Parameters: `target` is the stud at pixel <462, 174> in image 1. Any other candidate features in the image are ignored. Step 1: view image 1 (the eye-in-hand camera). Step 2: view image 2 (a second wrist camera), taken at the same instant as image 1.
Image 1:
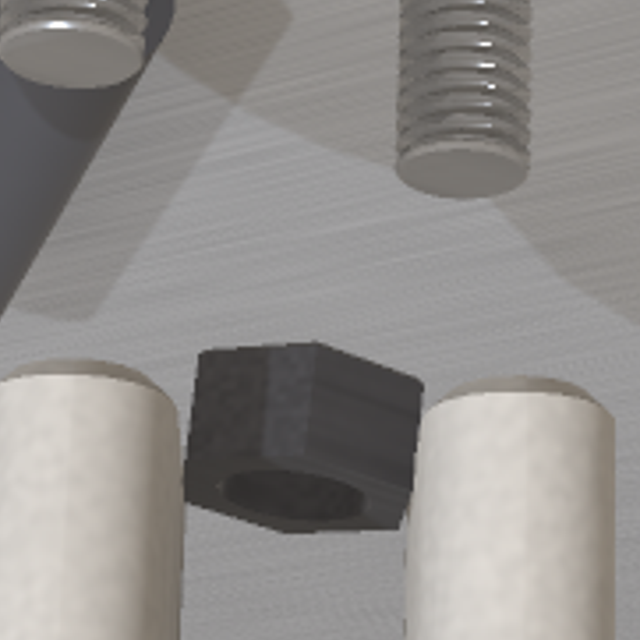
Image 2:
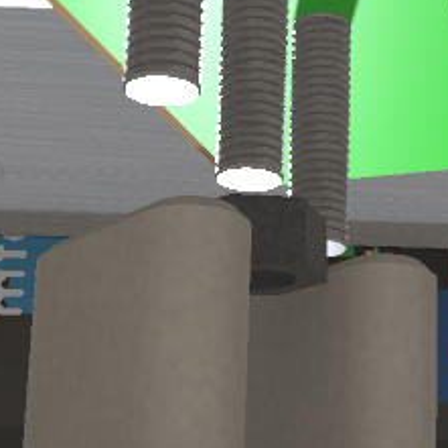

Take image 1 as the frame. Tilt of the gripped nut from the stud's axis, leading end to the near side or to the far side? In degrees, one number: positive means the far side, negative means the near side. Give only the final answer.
2
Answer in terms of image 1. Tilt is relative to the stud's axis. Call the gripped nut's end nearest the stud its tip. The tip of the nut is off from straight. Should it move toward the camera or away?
toward
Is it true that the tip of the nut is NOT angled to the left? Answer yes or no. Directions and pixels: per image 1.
yes
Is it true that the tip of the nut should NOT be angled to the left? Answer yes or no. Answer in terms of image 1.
no
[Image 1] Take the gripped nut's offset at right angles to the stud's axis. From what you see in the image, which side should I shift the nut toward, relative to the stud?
The right
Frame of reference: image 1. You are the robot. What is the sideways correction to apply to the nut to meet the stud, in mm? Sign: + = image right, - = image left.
+6 mm
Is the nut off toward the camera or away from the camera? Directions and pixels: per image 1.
away from the camera
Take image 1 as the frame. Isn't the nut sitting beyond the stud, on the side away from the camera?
Yes
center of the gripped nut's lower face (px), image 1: x=307, y=384
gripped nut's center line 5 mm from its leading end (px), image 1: x=294, y=493
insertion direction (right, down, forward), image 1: [0.03, -0.96, 0.27]
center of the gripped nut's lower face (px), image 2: x=253, y=212
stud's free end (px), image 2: x=162, y=91
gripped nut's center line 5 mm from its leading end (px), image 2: x=253, y=278
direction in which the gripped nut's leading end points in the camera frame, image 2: [-0.01, -0.98, 0.20]
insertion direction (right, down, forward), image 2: [0.03, -0.96, 0.27]
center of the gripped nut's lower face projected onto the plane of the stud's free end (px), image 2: x=256, y=102
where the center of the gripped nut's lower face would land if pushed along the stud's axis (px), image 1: x=314, y=198
